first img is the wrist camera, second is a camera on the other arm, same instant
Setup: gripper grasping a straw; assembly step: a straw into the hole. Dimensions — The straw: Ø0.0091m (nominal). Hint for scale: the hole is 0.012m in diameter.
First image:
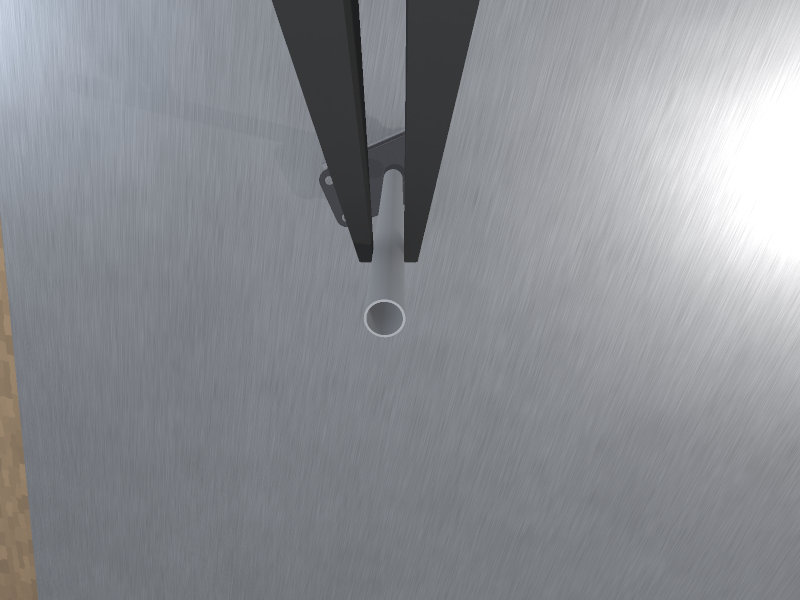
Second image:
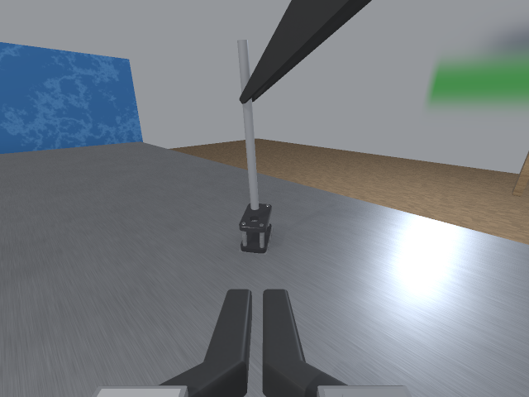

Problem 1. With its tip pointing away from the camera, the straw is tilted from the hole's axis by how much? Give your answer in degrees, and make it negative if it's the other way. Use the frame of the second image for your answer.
-1
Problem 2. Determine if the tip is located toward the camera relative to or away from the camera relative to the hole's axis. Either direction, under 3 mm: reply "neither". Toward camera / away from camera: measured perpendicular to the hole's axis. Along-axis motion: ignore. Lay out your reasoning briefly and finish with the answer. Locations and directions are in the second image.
Tip at [255, 208], hole at [254, 218]
Gap along the axis ≈ 14.3 mm
Pushed straight in, it lands at [255, 218]
Its miss has a component of 0.1 px away from the camera
Scale that way ≈ 0.46 px/mm
Offset = 0.1 / 0.46 = 0.2 mm
Answer: neither
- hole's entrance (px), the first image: [395, 175]
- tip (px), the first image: [393, 178]
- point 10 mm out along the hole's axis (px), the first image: [394, 178]
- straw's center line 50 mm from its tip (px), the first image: [391, 201]
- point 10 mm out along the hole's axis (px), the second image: [254, 211]
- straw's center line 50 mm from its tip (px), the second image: [251, 166]
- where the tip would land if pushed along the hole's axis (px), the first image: [393, 174]
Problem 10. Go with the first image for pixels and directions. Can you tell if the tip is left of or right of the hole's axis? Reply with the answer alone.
left
